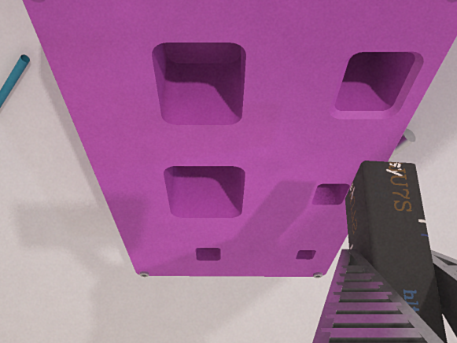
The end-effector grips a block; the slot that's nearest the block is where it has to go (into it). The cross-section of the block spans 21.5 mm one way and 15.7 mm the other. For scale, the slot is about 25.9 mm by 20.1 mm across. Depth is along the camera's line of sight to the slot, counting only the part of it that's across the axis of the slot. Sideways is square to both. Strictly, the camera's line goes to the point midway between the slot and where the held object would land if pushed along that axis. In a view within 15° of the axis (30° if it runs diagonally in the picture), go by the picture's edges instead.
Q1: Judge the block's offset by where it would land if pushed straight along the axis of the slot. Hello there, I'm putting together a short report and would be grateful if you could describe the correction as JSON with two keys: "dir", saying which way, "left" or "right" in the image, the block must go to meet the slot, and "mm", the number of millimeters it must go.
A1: {"dir": "right", "mm": 3.9}
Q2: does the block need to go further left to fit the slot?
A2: no
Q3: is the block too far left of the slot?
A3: yes
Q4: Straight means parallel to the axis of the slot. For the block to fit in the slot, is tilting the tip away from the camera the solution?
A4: No
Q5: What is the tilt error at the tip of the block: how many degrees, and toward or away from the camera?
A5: 2.7° away from the camera
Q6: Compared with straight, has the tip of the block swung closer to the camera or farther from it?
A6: farther
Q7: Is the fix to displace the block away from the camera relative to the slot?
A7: No
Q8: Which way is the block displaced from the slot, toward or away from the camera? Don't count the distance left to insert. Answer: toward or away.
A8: away
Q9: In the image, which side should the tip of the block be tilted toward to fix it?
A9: Left
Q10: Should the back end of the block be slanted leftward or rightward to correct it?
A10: It should be slanted rightward.
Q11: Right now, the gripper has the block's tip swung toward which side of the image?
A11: Right
